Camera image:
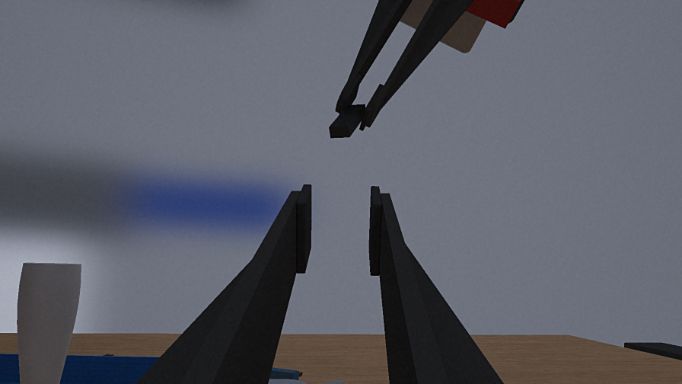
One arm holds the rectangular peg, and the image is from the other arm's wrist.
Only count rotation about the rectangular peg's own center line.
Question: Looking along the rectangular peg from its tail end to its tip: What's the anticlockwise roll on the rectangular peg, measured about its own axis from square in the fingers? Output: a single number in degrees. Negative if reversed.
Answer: -29
